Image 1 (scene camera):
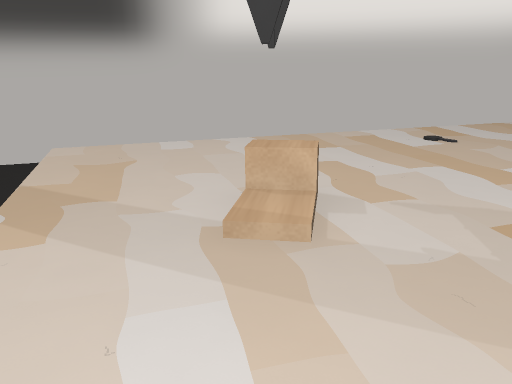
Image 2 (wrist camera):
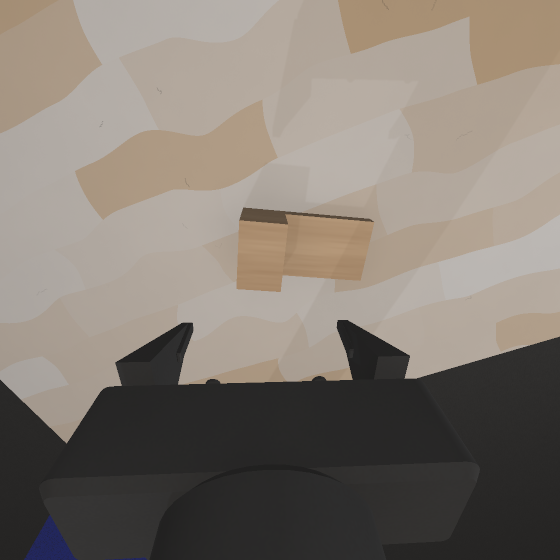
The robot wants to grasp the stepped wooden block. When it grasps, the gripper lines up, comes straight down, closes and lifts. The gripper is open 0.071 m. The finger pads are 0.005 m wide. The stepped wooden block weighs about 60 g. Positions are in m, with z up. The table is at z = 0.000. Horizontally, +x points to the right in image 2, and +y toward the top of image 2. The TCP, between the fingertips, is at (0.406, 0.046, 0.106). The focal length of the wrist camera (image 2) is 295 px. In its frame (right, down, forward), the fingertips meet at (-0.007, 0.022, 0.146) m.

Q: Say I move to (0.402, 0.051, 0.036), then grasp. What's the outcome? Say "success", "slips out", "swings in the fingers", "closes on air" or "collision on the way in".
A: success

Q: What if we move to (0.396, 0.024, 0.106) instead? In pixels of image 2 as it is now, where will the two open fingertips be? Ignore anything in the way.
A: (179, 360) and (315, 357)

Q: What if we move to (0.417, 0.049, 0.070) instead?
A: (224, 287) and (341, 285)

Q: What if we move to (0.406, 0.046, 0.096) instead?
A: (197, 314) and (332, 312)

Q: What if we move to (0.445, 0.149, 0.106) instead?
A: (270, 74) and (469, 79)
